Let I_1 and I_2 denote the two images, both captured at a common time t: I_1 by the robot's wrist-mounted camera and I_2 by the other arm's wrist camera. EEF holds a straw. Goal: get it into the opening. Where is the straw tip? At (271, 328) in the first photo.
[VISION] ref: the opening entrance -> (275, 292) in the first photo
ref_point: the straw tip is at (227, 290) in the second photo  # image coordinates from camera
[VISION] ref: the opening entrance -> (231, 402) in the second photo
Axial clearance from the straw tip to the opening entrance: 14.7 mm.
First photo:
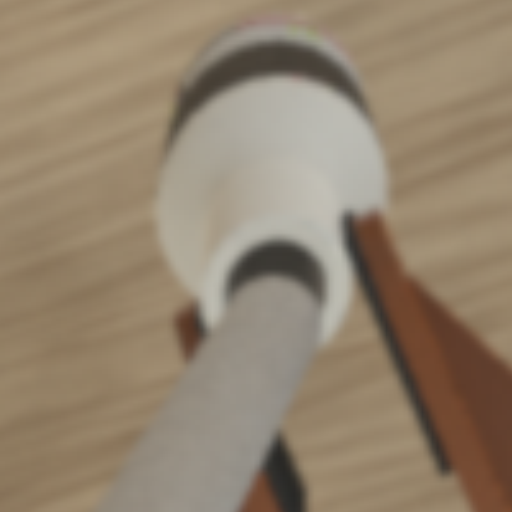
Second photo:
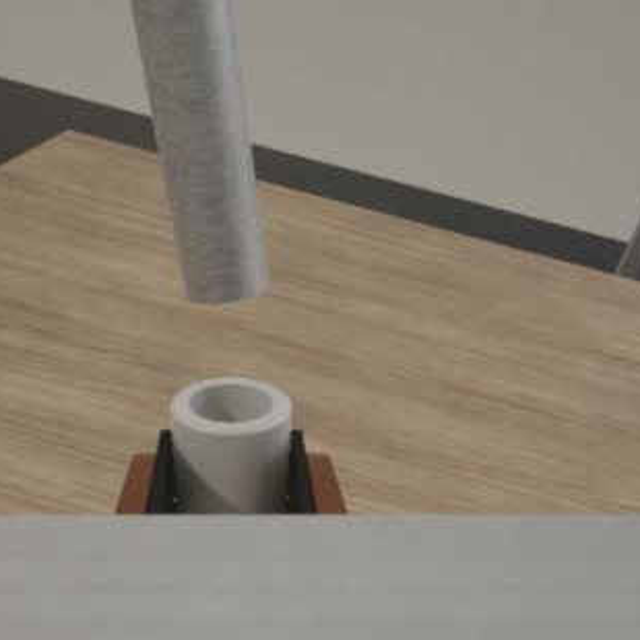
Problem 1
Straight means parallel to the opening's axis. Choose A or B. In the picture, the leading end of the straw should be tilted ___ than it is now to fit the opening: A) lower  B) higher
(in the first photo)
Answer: A
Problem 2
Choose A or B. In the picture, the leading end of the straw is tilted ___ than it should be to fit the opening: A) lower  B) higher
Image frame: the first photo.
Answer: B
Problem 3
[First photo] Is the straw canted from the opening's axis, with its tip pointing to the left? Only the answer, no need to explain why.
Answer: No
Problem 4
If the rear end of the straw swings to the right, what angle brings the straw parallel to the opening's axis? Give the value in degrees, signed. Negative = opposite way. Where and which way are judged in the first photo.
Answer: 10
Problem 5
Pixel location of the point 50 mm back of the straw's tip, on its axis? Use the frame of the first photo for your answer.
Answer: (173, 500)
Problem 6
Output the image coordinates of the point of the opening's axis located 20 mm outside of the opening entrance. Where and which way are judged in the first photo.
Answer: (277, 342)
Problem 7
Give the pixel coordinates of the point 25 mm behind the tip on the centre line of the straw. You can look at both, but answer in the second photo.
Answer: (188, 51)
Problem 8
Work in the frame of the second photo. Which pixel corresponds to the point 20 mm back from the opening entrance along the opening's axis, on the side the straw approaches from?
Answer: (231, 246)
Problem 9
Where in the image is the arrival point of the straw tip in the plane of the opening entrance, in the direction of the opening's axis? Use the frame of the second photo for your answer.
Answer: (227, 401)
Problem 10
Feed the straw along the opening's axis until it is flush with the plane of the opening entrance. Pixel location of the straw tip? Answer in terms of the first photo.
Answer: (270, 292)
